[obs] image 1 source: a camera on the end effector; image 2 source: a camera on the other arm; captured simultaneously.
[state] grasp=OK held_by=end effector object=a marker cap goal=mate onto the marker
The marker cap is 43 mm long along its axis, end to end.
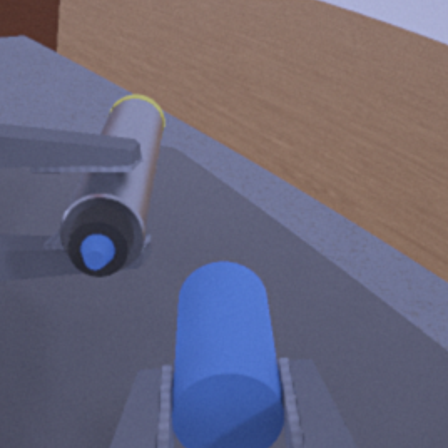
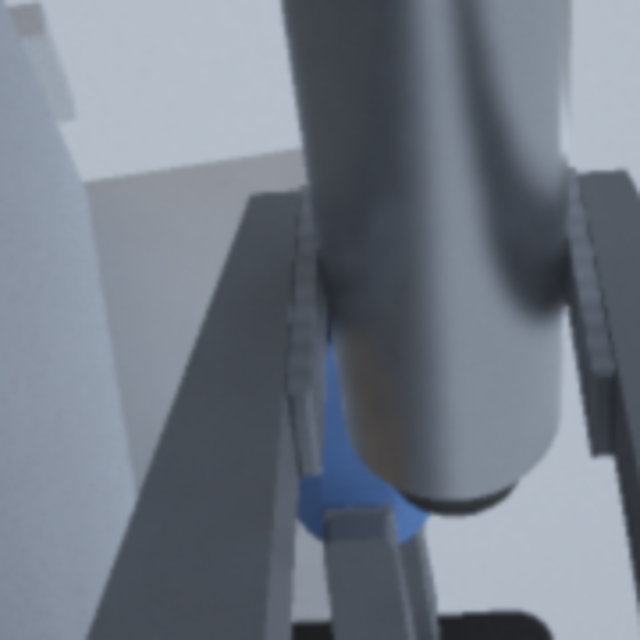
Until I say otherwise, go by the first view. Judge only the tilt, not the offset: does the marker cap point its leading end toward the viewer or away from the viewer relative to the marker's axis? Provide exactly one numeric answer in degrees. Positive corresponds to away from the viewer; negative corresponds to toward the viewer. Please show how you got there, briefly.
If it were straight, the marker cap would be seen about 28° from end-on
It's seen about 29° from end-on
Its rear end leans 29 - 28 = 1° away from the viewer, so its leading end points toward the viewer
=> -1

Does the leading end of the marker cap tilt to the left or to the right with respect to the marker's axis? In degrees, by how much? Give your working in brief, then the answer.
Leading end at (222, 300)
30 mm back along its center line: (226, 378)
If it were straight, that would be at (227, 377)
The difference has a component of 0.7 px to the left
At about 5.37 px/mm, that's 0.7 / 5.37 = 0.1 mm
Its rear end leans asin(0.1 / 30) = 0° that way
=> 0°

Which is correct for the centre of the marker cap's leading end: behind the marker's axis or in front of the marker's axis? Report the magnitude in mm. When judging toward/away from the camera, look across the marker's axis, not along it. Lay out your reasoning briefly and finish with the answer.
The first view: leading end at (222, 300), marker at (94, 260)
The second view: leading end at (338, 286), marker at (457, 486)
Let g be the gap along the axis, d the offset away from the first view's camera, and s the offset to the right in the first view
s ≈ 28.6 mm
In the first view it looks 0.7 mm out along the axis: 0.44 g + 0.88 d - 0.18 s = 0.7
In the second view it looks -11.8 mm across the axis (right is positive): -0.98 d - 0.19 s = -11.8
Solving: g = 0.3 mm, d = 6.5 mm
=> Behind, 6.5 mm
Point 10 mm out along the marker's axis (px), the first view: (88, 281)
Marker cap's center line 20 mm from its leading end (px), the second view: (351, 390)
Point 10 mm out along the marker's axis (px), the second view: (460, 535)
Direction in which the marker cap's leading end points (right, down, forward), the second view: [-0.07, -0.73, -0.68]
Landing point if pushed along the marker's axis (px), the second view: (338, 284)
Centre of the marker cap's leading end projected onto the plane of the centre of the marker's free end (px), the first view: (222, 300)
